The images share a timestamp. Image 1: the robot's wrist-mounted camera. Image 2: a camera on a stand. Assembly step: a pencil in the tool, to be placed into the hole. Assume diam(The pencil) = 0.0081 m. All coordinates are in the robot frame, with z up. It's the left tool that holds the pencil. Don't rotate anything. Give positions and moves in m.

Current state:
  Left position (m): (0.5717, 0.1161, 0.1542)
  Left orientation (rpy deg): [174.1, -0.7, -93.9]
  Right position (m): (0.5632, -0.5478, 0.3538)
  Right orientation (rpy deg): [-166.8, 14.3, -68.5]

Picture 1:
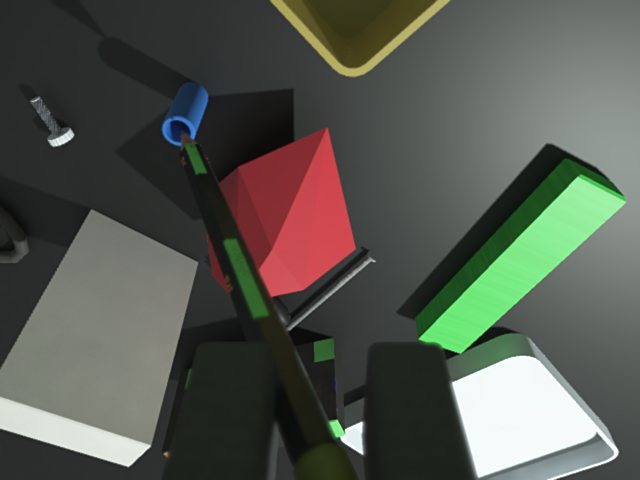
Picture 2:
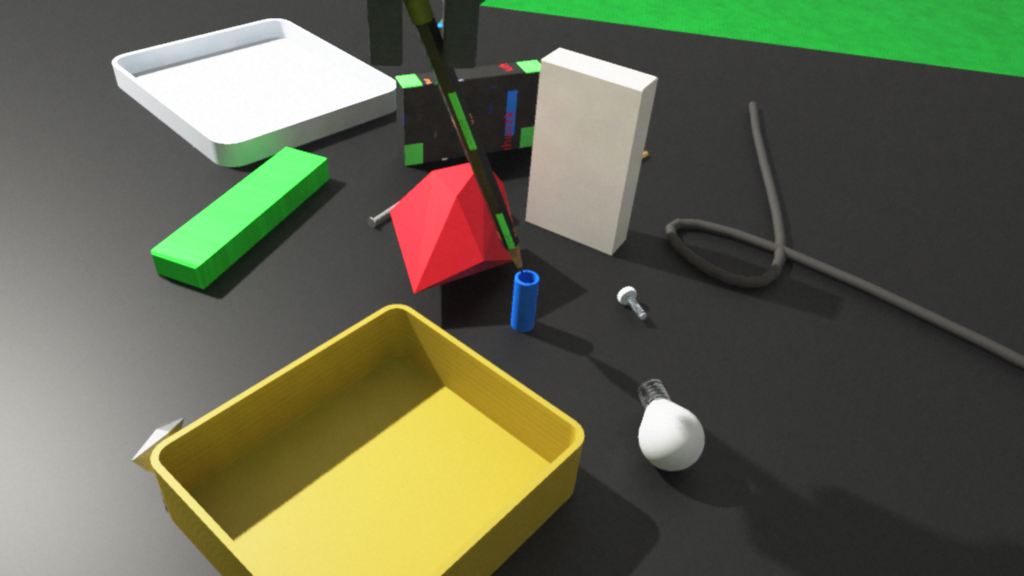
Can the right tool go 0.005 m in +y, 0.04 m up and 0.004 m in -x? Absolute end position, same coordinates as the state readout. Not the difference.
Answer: (0.5592, -0.5428, 0.3938)
